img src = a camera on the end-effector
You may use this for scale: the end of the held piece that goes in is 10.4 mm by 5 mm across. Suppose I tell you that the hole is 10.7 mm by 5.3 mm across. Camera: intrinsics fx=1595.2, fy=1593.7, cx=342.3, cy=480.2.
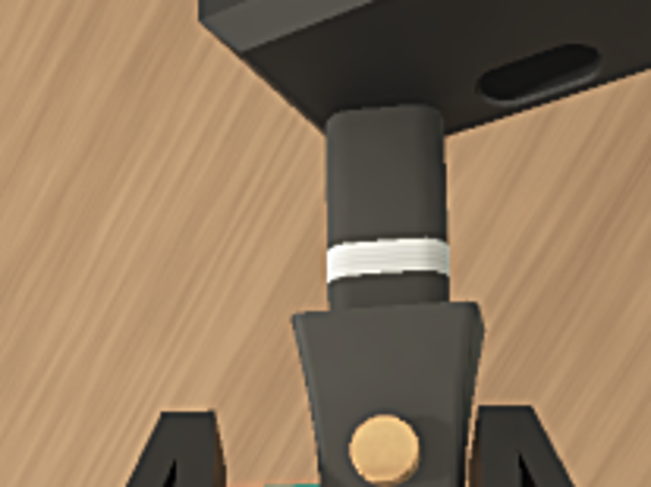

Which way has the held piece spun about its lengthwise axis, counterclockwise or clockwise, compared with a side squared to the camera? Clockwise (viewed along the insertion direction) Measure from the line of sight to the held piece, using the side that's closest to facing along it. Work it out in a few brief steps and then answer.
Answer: Across its leading end, its midline runs from (328, 124) to (440, 114)
Square to the camera, that would run from (328, 121) to (440, 118)
So it's rolled about 7° counterclockwise
Answer: counterclockwise
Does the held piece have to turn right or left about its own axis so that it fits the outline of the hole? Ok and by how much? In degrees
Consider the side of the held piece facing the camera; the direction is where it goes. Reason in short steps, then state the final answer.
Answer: Across its leading end, its midline runs from (328, 124) to (440, 114)
Matched to the hole, that would run from (336, 133) to (434, 106)
So it's rolled about 21° right
Answer: left, 21°
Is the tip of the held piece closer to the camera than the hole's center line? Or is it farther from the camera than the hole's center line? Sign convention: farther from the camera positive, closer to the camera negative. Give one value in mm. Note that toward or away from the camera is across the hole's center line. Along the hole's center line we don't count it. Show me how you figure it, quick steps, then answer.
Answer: Leading end at (384, 119), hole at (539, 76)
Gap along the axis ≈ 0.5 mm
Pushed straight in, it lands at (384, 114)
Its miss has a component of 27.7 px farther from the camera
Scale that way ≈ 6.73 px/mm
Offset = 27.7 / 6.73 = 4.1 mm
Answer: 4.1
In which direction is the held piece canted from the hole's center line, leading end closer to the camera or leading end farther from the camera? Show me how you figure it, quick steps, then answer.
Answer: If it were straight, the held piece would be seen about 57° from end-on
It's seen about 64° from end-on
Its tail end leans 64 - 57 = 7° farther from the camera, so its leading end points closer to the camera
Answer: closer
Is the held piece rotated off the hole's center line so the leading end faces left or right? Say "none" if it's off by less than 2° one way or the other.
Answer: none
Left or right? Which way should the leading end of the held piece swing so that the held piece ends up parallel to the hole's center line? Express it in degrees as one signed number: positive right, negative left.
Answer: -1
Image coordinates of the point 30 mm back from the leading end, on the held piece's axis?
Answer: (392, 453)
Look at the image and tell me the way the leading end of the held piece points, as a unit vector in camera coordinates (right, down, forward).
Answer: [-0.02, -0.97, 0.23]
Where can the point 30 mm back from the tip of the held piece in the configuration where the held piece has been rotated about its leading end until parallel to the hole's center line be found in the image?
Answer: (393, 438)
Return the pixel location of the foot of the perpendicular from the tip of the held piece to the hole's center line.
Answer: (539, 81)
